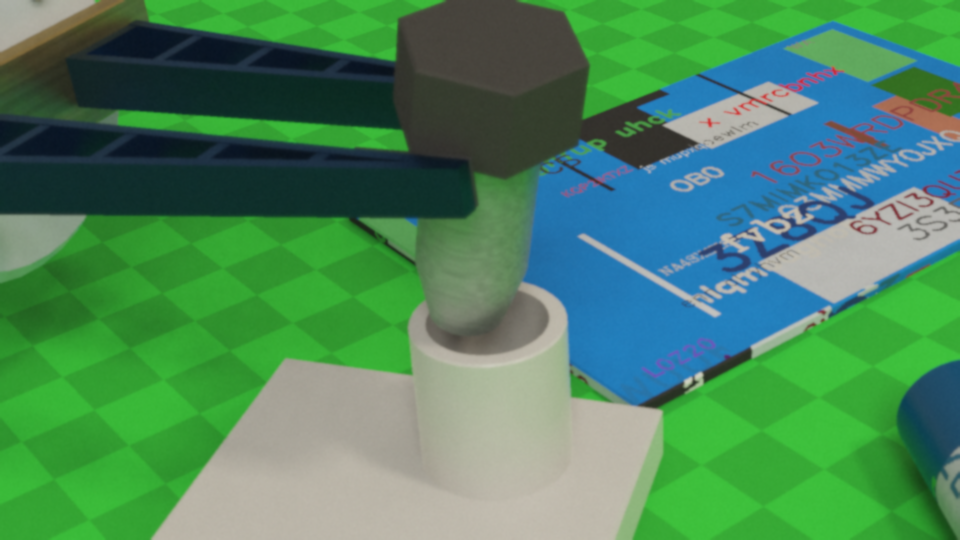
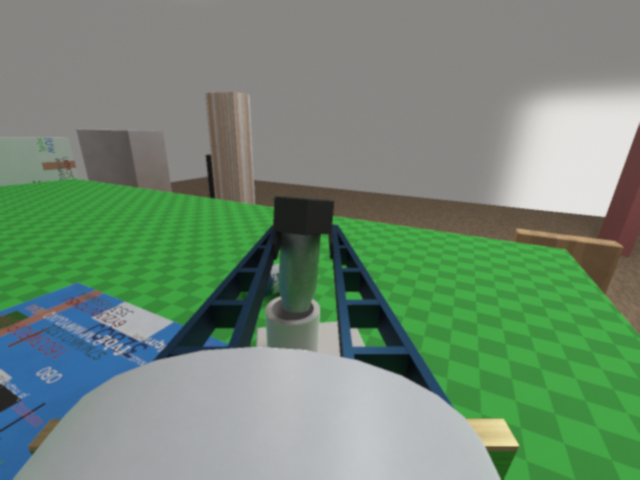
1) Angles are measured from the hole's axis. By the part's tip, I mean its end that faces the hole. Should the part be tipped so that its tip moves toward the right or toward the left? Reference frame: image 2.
Its tip should move toward the right.
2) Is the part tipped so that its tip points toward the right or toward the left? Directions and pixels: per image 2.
Its tip points toward the left.
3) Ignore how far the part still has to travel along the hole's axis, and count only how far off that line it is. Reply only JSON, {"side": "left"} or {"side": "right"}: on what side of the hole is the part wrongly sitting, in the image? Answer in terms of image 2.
{"side": "right"}
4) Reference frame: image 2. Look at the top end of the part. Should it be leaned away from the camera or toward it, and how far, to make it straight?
Toward the camera, 11 degrees
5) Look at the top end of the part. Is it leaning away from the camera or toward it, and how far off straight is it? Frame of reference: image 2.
Away from the camera, 11 degrees
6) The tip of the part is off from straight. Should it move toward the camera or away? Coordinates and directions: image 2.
away
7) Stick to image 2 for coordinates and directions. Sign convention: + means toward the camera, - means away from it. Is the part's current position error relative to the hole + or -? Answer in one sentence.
The error is +.
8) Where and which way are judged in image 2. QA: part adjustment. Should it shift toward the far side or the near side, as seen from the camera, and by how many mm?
Far side, 3.5 mm
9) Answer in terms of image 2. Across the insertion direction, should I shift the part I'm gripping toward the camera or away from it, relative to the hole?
I should shift it away from the camera.
